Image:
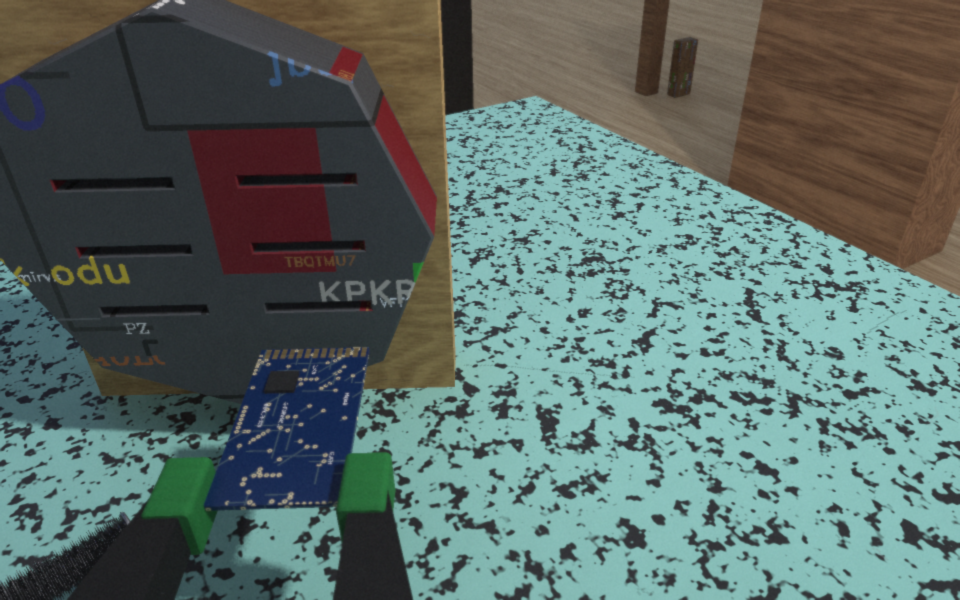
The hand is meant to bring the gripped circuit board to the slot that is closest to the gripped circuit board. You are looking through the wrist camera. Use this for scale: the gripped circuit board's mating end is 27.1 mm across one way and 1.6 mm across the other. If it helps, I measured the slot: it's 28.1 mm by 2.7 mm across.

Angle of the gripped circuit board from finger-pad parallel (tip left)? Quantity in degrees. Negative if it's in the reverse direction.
0

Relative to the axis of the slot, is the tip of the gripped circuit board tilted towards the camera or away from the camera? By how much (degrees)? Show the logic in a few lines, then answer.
If it were straight, the gripped circuit board would be seen about 39° from end-on
It's seen about 39° from end-on
Its rear end leans 39 - 39 = 0°
Answer: 0 deg

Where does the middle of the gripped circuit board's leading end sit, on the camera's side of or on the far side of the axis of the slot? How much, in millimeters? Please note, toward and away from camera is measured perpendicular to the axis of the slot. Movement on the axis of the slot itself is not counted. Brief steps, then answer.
Tip at (316, 350), slot at (318, 306)
Gap along the axis ≈ 13.7 mm
Pushed straight in, it lands at (324, 319)
Its miss has a component of 10.1 px away from the camera
Scale that way ≈ 3.0 px/mm
Offset = 10.1 / 3.0 = 3.4 mm
Answer: far side, 3.4 mm

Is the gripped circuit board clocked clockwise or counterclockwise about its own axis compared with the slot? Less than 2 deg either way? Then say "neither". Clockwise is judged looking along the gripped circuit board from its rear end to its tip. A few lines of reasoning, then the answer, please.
Across its tip, its midline runs from (262, 351) to (369, 349)
Matched to the slot, that would run from (262, 351) to (369, 349)
So it's rolled about 0°
Answer: neither

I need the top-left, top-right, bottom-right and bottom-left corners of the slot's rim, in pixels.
(264, 303), (370, 301), (371, 309), (266, 312)

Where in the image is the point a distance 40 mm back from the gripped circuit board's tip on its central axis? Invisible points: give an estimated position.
(283, 469)

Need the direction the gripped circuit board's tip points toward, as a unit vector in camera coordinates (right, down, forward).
[-0.02, -0.56, 0.83]

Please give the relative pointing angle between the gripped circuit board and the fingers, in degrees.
0 deg
